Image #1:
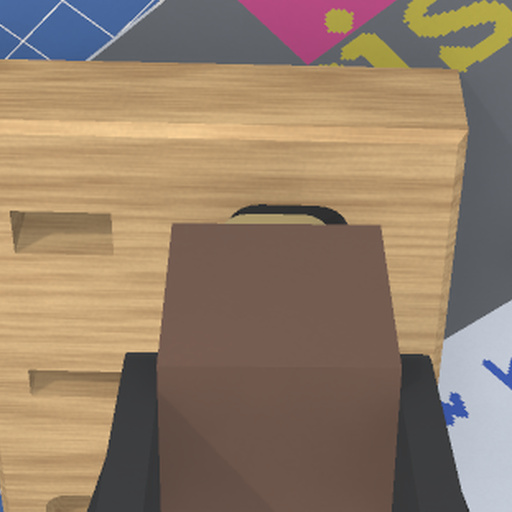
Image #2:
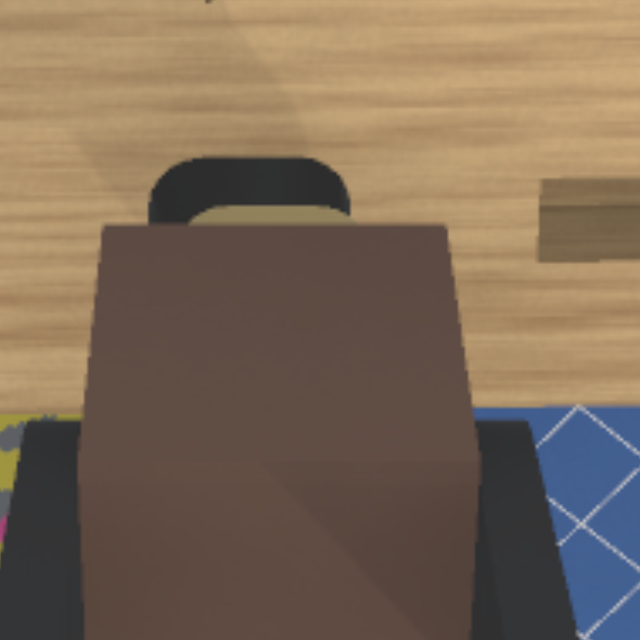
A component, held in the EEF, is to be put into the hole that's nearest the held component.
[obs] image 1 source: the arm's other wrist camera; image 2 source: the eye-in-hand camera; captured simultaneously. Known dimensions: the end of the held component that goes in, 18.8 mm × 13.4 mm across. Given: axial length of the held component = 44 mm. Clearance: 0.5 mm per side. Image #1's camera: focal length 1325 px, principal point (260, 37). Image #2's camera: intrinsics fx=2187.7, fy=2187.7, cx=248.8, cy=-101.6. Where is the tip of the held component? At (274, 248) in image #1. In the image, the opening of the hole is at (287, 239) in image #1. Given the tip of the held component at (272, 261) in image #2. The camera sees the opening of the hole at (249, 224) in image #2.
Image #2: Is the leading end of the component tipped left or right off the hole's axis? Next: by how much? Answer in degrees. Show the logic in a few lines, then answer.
Leading end at (272, 261)
30 mm back along its center line: (275, 470)
If it were straight, that would be at (285, 429)
The difference has a component of 11.8 px left
At about 12.01 px/mm, that's 11.8 / 12.01 = 1.0 mm
Its back end leans asin(1.0 / 30) = 2° that way, so its leading end points right
Answer: Right, 2°
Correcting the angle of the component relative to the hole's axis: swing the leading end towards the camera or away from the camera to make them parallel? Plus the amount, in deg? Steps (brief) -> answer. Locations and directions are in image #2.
Leading end at (272, 261)
30 mm back along its center line: (275, 470)
If it were straight, that would be at (285, 429)
The difference has a component of 42.2 px away from the camera
At about 10.51 px/mm, that's 42.2 / 10.51 = 4.0 mm
Its back end leans asin(4.0 / 30) = 8° that way, so its leading end points towards the camera
Answer: Away, 8°
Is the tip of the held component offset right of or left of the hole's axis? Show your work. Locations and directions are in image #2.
Leading end at (272, 261), hole at (249, 224)
Gap along the axis ≈ 4.3 mm
Pushed straight in, it lands at (270, 241)
Its miss has a component of 20.2 px right
Scale that way ≈ 10.24 px/mm
Offset = 20.2 / 10.24 = 2.0 mm
Answer: Right
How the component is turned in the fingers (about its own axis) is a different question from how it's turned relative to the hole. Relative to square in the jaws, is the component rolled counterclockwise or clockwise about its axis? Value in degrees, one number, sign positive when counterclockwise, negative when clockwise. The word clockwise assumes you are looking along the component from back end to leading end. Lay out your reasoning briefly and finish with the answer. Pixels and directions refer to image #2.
Across its leading end, its midline runs from (179, 261) to (365, 261)
Square in the fingers, that would run from (179, 261) to (365, 261)
So it's rolled about 0°
Answer: 0
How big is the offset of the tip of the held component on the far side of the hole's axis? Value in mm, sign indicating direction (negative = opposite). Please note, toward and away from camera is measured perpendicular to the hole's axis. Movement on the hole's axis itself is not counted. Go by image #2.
2.0
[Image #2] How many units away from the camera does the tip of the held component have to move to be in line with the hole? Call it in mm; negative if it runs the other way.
-2.0
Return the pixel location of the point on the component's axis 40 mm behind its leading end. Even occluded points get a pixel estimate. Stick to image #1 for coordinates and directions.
(277, 424)
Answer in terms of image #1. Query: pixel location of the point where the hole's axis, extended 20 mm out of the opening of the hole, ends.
(286, 330)
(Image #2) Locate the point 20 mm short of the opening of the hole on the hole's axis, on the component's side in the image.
(255, 324)
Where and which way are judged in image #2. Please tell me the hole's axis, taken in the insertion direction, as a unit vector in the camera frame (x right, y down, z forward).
[-0.02, -0.31, 0.95]
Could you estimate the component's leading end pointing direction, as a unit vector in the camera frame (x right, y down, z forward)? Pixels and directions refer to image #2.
[0.00, -0.43, 0.90]
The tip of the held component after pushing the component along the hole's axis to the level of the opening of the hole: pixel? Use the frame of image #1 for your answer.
(274, 229)
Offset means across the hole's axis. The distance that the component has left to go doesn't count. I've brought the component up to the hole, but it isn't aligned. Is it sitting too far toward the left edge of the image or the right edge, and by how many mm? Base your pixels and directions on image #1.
The left edge, 2.1 mm
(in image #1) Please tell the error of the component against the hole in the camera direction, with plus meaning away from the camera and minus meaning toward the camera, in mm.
-1.9 mm
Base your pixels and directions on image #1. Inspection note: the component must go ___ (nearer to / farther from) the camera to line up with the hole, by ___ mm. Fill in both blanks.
Farther from, 1.9 mm
